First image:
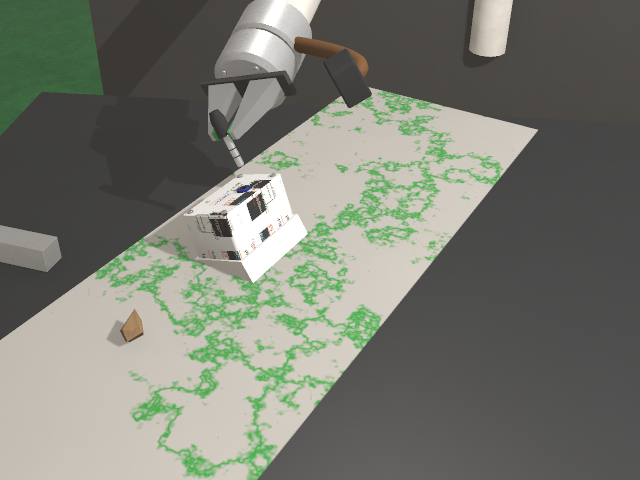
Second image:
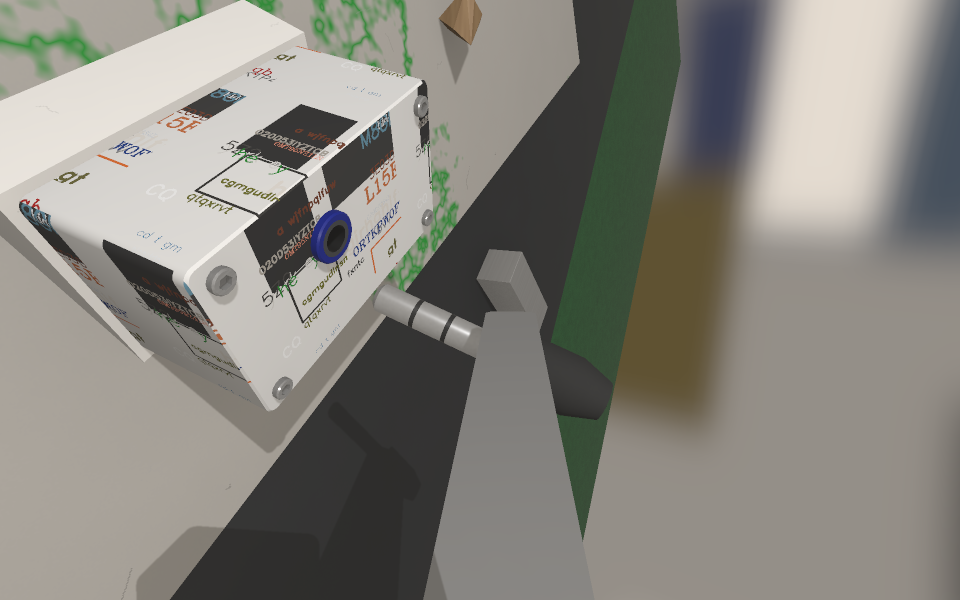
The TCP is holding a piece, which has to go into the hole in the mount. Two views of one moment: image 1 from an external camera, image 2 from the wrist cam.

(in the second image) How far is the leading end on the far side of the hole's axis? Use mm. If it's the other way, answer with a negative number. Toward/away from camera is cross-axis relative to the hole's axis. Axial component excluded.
-3.5
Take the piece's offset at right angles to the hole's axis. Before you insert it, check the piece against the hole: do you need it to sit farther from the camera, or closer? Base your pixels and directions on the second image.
Farther
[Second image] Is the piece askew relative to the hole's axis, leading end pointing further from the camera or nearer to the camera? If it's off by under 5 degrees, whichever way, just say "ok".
nearer
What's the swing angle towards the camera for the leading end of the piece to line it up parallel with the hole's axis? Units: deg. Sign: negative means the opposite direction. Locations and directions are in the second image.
-9
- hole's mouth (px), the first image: (243, 187)
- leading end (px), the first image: (241, 166)
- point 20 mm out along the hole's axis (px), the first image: (236, 166)
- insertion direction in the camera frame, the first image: [0.26, 0.87, 0.41]
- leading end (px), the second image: (377, 295)
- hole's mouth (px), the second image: (336, 238)
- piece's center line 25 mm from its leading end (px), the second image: (482, 344)
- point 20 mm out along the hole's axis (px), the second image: (410, 267)
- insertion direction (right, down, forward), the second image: [-0.90, -0.35, 0.25]
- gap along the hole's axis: 16.8 mm
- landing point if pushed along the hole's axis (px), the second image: (314, 269)
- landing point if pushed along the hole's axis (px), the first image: (247, 183)
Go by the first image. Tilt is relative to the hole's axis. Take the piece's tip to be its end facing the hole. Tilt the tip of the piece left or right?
Left
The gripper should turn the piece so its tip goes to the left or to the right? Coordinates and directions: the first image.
So the tip goes to the left.
